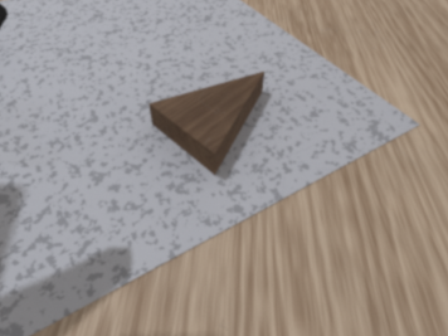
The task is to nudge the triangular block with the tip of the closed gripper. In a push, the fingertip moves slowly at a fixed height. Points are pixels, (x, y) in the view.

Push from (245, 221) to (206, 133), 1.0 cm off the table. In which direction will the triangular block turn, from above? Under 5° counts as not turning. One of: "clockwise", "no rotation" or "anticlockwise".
clockwise

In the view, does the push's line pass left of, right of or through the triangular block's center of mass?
Left of it
